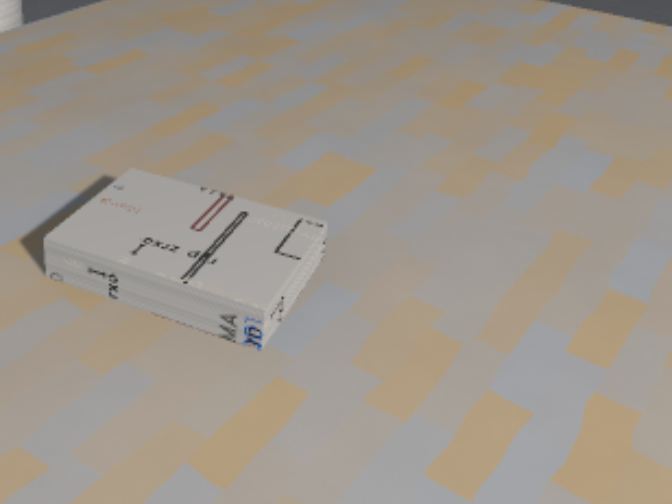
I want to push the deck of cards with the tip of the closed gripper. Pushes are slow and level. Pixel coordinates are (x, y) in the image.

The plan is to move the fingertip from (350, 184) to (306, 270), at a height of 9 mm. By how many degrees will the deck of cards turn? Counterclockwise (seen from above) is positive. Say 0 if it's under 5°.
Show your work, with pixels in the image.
In the image, it goes mostly down.
The center of mass is at (188, 249).
The push's line passes right of the center of mass.
Pushing down, right of the center of mass, turns it clockwise.
Answer: -24
